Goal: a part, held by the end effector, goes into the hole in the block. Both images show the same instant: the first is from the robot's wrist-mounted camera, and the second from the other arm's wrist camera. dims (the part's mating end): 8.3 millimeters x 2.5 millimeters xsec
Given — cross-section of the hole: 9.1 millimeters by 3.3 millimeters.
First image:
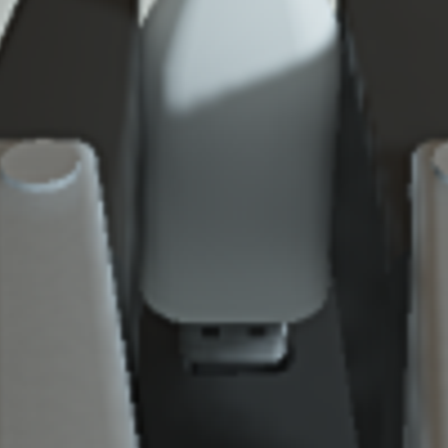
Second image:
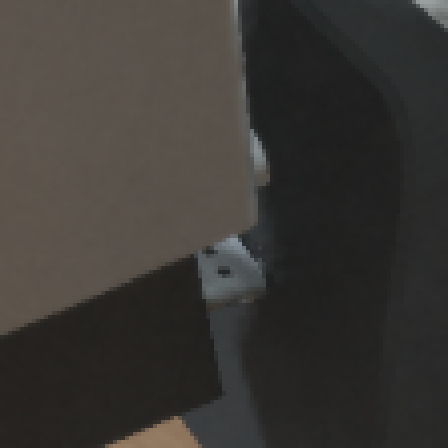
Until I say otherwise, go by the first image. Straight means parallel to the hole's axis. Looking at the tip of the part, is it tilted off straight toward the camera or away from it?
Toward

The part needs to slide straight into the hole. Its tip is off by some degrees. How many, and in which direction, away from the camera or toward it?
6 degrees, toward the camera.
